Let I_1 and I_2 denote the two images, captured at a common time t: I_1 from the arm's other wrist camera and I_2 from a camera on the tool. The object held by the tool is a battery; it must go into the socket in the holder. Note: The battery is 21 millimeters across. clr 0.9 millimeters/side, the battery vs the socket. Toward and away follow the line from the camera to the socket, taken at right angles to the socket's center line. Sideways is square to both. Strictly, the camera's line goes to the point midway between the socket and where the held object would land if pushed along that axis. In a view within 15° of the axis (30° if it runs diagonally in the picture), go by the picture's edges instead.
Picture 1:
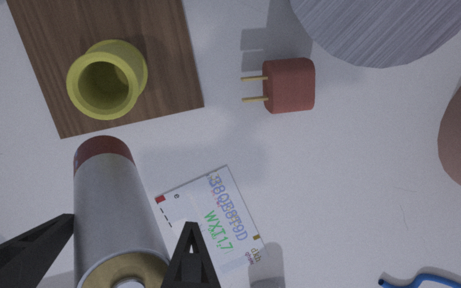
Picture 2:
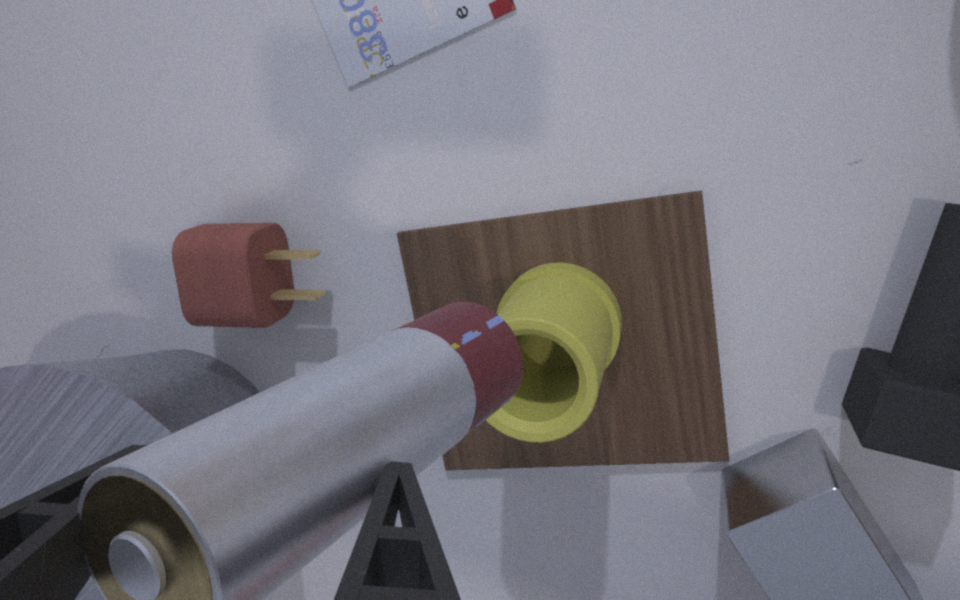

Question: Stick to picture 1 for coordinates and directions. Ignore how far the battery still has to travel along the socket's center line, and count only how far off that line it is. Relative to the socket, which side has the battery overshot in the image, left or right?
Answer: Right
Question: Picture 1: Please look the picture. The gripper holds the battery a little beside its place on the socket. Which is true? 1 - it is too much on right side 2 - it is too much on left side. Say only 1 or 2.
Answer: 1
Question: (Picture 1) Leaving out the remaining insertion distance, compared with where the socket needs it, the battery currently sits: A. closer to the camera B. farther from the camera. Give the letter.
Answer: B
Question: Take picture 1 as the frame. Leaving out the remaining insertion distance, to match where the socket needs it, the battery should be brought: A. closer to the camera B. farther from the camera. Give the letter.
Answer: A
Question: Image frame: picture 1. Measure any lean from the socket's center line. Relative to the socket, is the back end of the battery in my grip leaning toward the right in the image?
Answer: Yes
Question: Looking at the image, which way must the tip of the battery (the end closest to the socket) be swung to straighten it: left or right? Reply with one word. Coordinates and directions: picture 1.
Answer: right
